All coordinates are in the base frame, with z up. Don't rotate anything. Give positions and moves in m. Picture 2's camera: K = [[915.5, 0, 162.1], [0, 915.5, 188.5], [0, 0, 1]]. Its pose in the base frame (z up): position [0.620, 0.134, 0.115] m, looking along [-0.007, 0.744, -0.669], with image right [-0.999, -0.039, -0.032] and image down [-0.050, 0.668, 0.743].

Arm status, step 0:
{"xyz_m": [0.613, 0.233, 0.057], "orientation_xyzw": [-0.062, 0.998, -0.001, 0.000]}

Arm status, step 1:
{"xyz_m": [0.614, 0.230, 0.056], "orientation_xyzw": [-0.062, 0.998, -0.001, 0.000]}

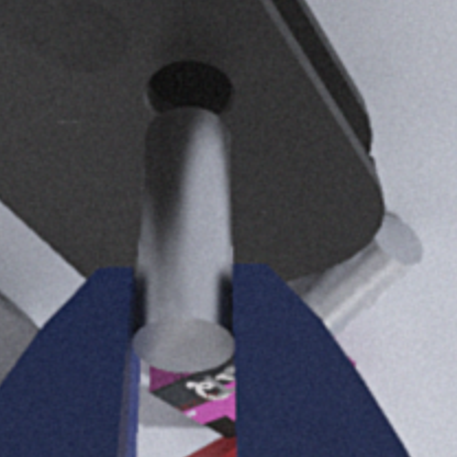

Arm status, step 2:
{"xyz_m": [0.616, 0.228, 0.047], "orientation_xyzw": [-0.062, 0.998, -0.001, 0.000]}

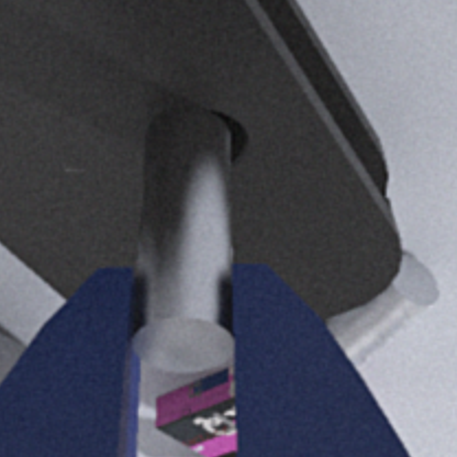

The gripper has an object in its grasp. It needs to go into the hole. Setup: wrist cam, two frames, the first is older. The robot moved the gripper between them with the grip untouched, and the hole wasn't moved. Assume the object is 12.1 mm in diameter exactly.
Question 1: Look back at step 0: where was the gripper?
[0.613, 0.233, 0.057]

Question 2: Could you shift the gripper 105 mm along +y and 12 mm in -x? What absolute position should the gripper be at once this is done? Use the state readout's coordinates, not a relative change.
[0.604, 0.333, 0.047]
